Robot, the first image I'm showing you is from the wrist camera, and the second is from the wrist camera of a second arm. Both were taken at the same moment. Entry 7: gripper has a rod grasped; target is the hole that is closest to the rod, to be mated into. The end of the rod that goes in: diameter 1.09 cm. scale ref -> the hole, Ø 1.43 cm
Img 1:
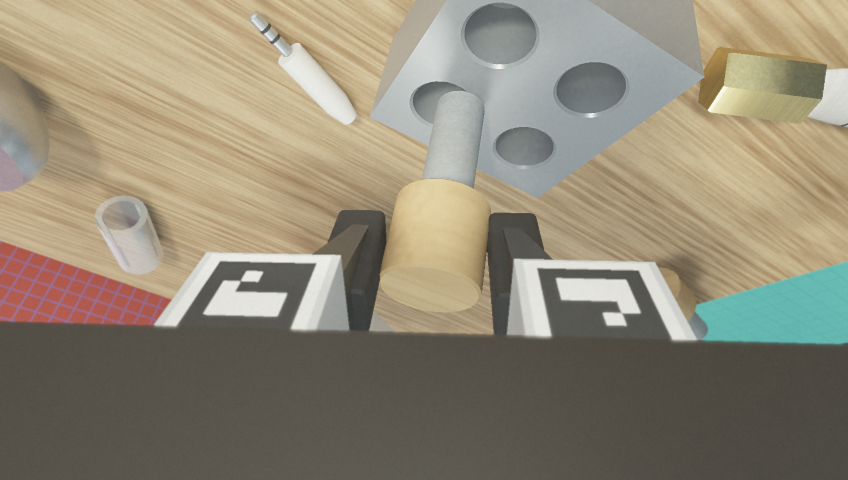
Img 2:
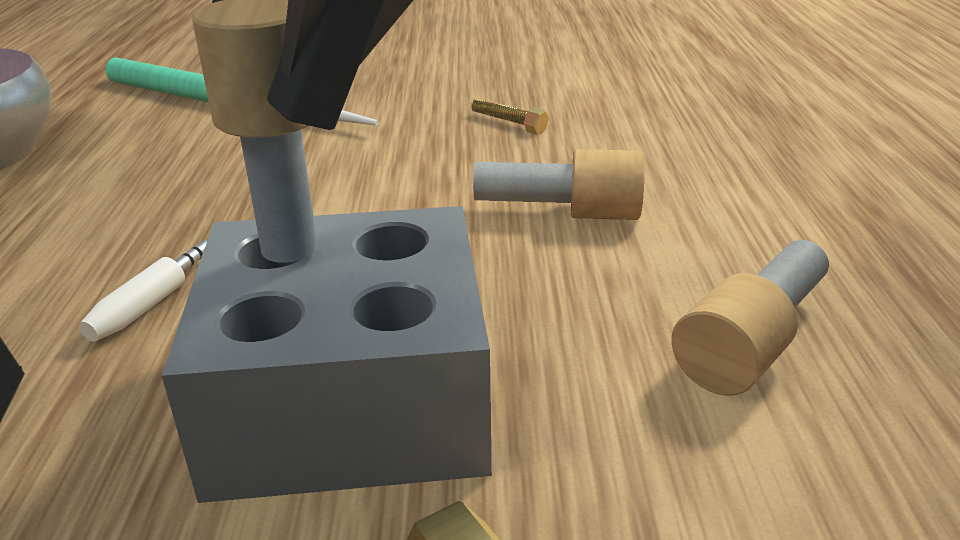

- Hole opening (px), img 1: (442, 107)

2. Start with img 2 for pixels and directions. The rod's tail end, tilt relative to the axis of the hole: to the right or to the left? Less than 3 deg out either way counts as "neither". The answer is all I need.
neither
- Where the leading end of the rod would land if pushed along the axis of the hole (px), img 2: (290, 255)
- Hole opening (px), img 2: (273, 248)
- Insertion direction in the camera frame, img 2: [0.02, 0.85, 0.53]
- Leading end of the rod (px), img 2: (289, 247)
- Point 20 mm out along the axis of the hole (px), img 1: (429, 174)
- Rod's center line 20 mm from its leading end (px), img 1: (448, 178)
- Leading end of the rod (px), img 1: (460, 109)
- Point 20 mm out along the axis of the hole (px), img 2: (258, 157)
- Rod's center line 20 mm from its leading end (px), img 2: (274, 154)

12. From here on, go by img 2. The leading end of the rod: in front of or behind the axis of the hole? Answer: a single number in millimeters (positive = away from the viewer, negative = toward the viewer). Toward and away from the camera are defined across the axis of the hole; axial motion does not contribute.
-3.7

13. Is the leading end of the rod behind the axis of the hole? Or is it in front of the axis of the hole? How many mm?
3.7 mm in front

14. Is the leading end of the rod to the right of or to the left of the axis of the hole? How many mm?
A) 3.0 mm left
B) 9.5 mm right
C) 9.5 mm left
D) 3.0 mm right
D
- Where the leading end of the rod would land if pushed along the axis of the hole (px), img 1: (461, 103)
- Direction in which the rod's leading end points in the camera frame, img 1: [0.15, -0.85, 0.51]
